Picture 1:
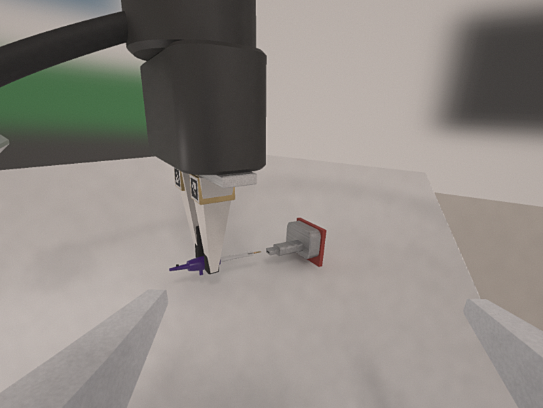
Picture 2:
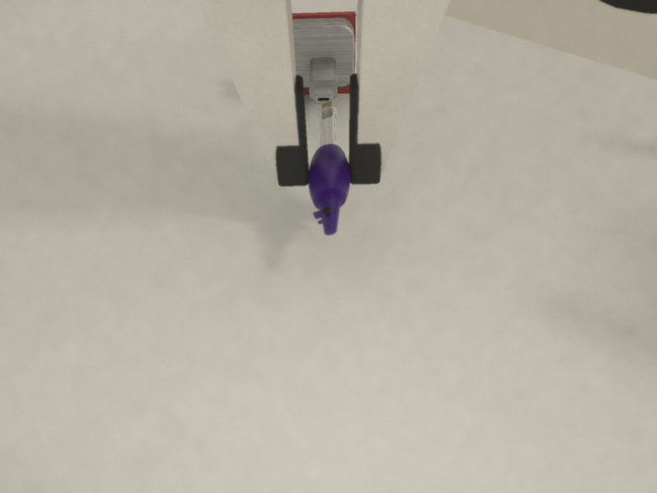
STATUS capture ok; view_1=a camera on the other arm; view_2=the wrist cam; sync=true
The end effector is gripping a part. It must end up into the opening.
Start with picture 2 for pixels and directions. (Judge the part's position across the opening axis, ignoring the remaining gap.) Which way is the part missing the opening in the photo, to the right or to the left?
It's missing it to the right.

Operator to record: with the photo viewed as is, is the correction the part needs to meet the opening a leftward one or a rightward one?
Leftward

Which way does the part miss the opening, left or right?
right

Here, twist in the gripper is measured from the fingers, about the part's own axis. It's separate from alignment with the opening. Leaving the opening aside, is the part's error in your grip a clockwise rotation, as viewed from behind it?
No

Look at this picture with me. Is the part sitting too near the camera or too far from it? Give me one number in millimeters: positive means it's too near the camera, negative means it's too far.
+2.3 mm

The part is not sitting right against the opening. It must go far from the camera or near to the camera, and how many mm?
Far from the camera, by 2.3 mm.

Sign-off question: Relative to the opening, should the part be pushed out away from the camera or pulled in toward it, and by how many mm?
Out away from the camera, 2.3 mm

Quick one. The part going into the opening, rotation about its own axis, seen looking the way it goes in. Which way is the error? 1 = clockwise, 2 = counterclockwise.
2
